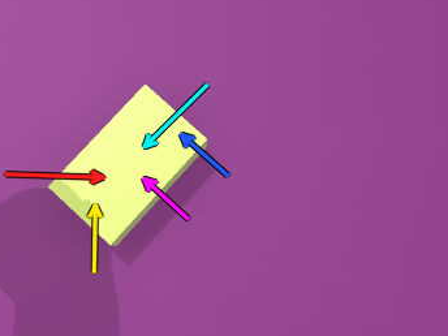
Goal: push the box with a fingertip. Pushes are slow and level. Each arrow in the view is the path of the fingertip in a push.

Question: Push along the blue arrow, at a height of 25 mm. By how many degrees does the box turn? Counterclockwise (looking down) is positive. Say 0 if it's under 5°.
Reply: 22
